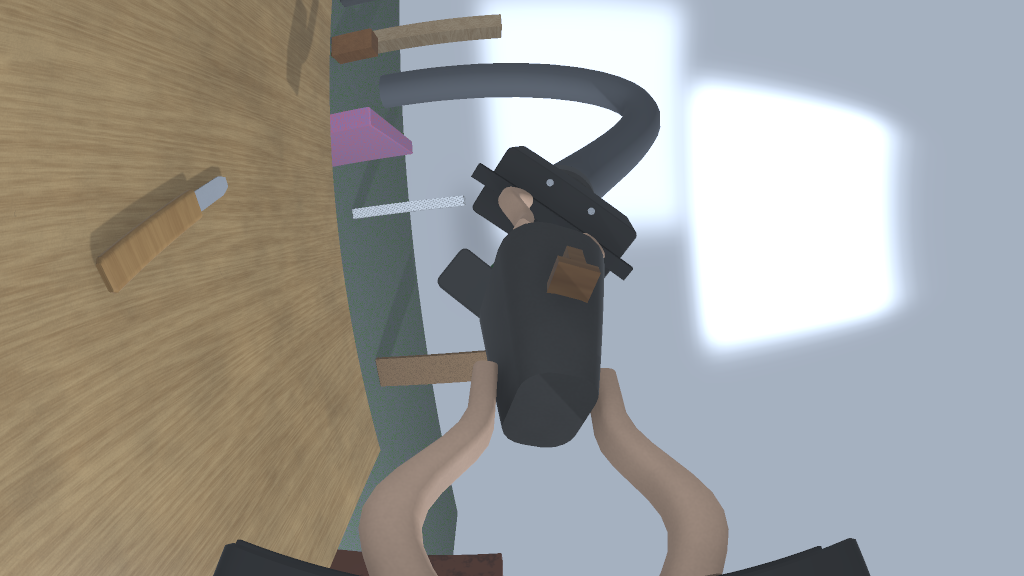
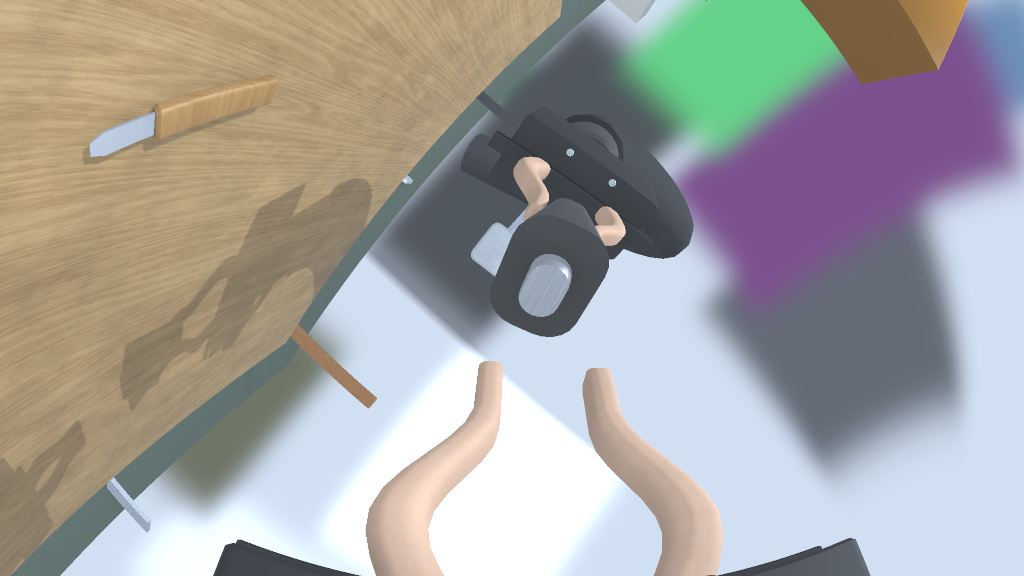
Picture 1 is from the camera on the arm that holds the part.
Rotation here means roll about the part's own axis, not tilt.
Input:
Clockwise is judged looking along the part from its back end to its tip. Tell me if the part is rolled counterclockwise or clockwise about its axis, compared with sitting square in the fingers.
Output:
Clockwise
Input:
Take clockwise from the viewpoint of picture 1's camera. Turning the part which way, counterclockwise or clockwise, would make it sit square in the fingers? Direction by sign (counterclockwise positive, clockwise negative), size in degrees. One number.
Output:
11
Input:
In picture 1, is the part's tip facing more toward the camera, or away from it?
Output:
Away
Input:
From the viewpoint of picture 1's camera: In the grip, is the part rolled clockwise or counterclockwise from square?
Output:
Clockwise
